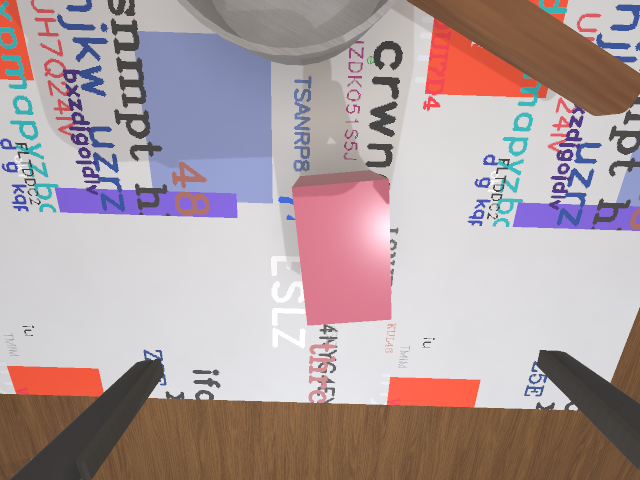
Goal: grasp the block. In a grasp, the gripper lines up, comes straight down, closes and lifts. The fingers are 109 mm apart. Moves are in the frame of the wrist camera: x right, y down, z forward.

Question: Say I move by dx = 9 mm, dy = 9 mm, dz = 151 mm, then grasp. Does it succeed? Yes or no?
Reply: No

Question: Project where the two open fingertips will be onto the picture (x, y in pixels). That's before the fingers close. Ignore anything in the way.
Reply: (273, 298) and (411, 294)
